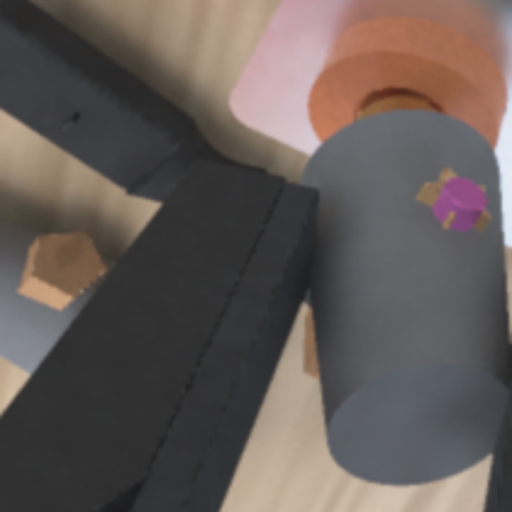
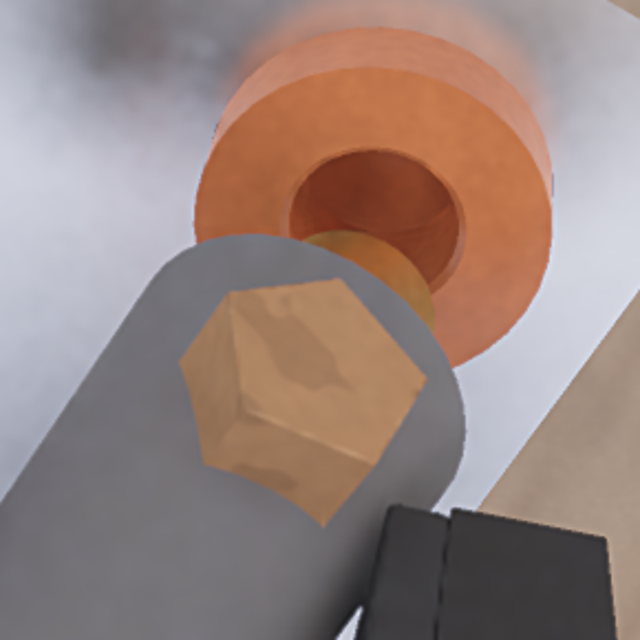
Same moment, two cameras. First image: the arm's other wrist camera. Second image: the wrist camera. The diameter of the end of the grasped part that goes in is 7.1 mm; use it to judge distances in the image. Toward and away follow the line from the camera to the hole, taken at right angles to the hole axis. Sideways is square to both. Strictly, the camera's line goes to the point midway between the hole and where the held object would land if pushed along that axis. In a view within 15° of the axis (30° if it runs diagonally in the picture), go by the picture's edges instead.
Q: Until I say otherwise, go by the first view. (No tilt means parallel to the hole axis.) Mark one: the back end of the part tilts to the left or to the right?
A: right
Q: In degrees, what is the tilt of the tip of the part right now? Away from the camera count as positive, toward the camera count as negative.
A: +11.1°
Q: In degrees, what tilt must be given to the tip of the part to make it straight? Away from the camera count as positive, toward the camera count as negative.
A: -11.1°
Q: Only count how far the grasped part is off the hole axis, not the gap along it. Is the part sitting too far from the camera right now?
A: No
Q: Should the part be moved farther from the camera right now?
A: Yes
